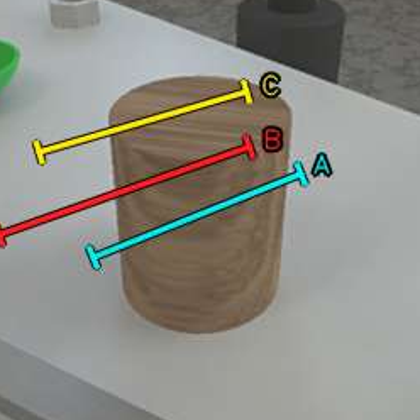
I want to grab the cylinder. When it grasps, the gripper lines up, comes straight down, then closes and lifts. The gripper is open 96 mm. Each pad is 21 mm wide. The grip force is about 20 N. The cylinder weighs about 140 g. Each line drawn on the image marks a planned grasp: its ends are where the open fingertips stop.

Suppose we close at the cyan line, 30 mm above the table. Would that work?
Yes
